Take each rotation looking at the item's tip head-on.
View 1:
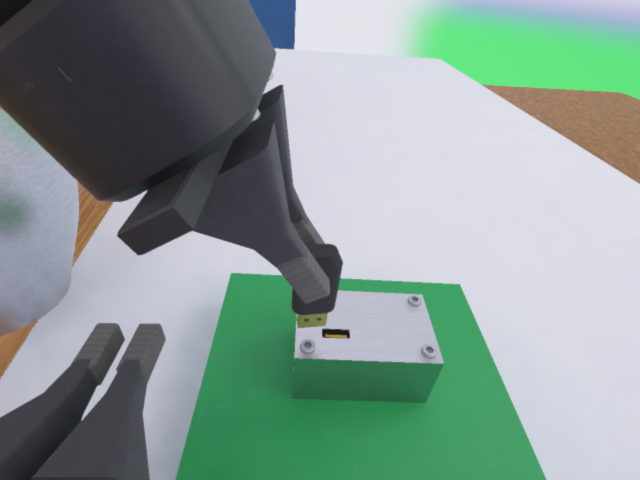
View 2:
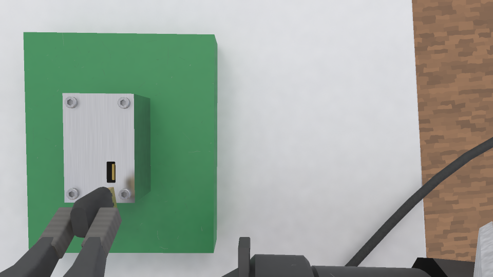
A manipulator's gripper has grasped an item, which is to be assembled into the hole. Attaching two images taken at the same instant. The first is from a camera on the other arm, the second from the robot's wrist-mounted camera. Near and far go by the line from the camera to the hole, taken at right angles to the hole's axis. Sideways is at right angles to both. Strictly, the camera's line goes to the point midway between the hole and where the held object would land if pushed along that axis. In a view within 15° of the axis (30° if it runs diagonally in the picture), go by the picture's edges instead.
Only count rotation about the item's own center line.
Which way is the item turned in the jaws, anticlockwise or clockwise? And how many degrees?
Clockwise, 9°
